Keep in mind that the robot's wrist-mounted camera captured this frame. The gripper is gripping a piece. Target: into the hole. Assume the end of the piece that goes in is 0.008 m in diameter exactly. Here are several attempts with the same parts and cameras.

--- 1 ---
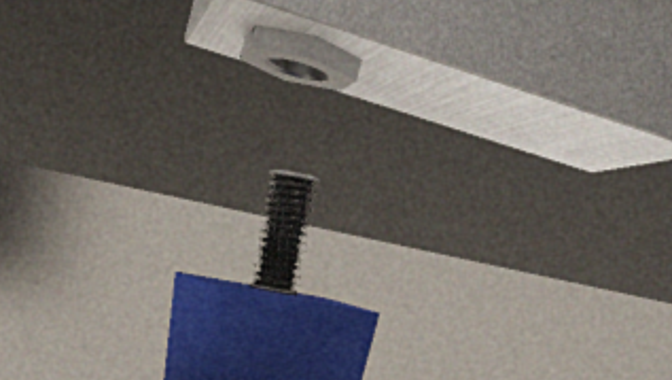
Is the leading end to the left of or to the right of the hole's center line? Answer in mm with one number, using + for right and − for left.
3.6
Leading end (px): (294, 174)

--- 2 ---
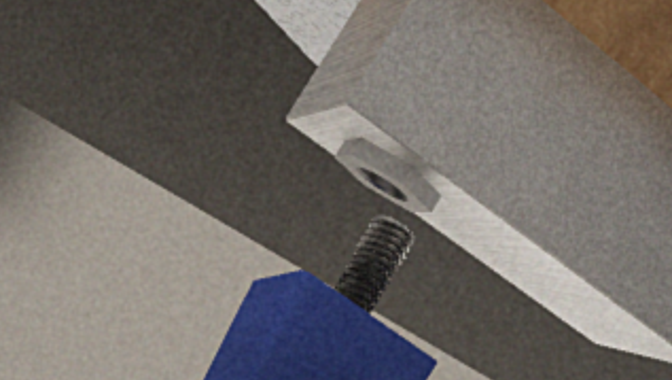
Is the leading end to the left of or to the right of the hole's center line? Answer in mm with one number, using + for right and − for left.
5.6
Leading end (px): (394, 227)

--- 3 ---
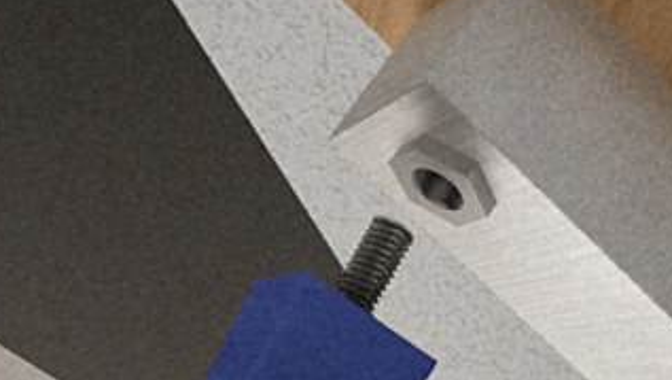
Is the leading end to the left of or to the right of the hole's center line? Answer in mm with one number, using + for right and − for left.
-2.1
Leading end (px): (394, 227)

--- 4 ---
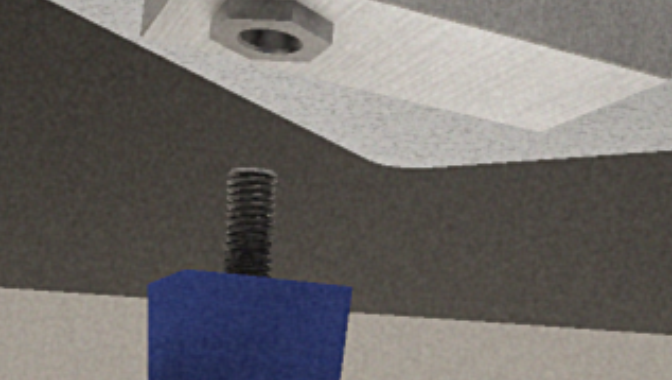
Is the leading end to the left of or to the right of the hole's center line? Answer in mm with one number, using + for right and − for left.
-0.2
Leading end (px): (253, 172)

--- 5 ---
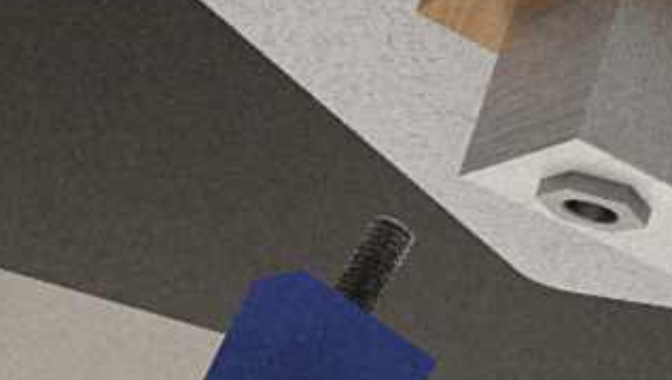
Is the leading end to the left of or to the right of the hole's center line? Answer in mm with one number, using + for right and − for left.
-30.2
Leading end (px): (394, 227)

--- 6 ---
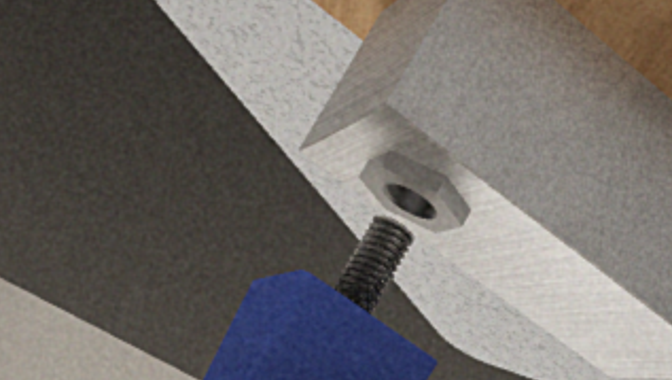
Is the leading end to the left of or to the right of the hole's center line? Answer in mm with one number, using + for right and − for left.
0.0
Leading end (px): (394, 227)

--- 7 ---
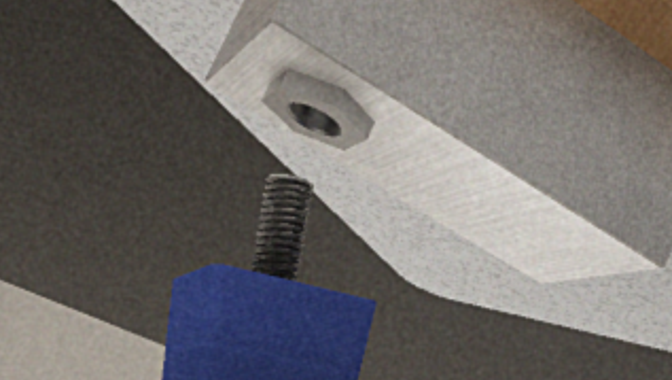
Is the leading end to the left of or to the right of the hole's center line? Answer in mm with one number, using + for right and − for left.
0.9
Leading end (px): (290, 180)
